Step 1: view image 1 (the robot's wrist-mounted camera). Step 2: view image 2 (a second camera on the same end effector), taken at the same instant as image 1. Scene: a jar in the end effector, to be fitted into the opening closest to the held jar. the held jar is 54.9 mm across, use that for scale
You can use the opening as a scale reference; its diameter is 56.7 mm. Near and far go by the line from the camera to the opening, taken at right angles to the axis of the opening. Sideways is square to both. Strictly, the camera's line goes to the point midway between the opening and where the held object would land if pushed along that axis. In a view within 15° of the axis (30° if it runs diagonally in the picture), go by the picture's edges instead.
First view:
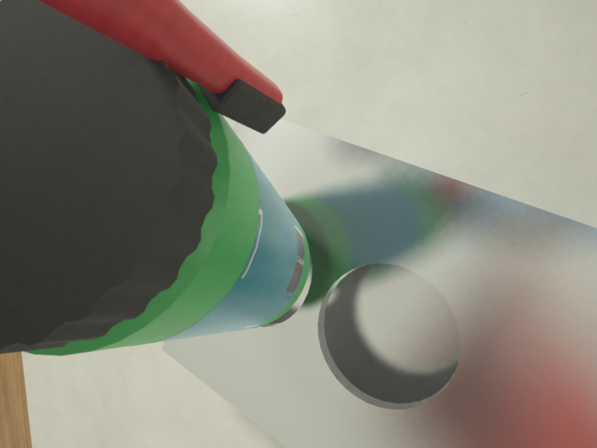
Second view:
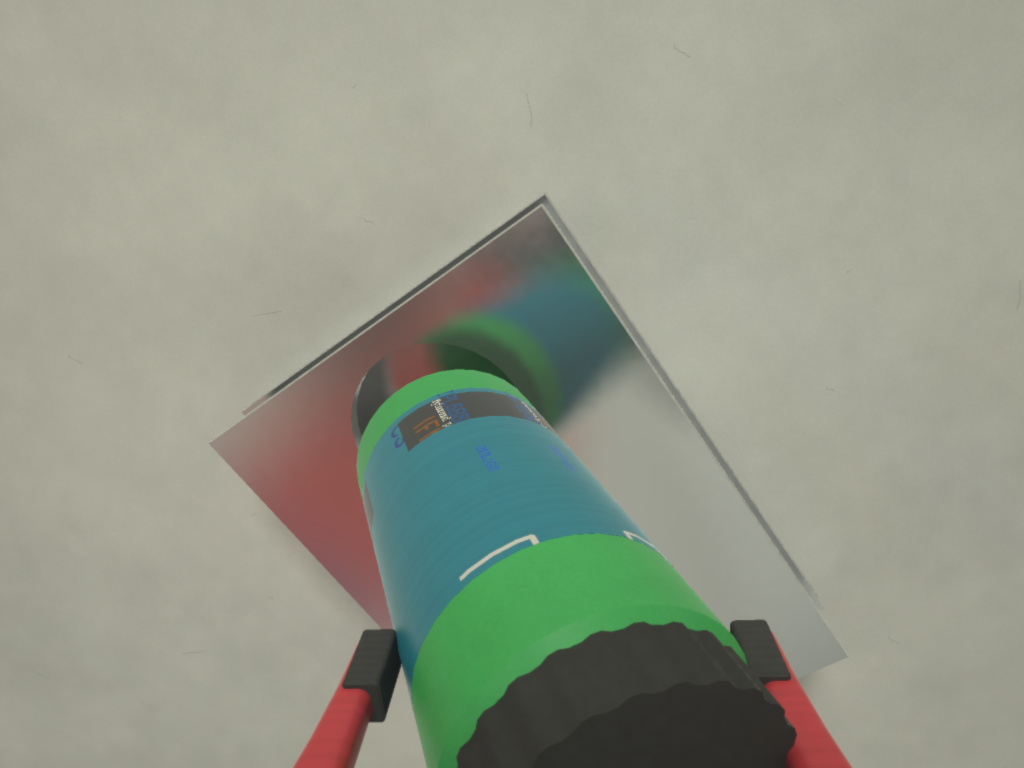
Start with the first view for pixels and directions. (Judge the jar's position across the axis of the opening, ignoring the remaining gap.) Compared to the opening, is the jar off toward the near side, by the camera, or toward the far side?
Toward the near side, 6 mm.

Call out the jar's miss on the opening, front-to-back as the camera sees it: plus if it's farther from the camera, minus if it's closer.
-6 mm

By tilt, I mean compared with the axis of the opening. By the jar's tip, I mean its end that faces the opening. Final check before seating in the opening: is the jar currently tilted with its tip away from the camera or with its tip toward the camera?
It is tilted with its tip 21° away from the camera.

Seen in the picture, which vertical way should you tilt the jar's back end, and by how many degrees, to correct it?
Down, 9°

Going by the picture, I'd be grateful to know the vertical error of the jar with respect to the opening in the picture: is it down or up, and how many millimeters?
Up, 2 mm

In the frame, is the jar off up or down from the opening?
up

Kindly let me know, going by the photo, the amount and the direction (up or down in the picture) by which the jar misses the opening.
Up, 2 mm
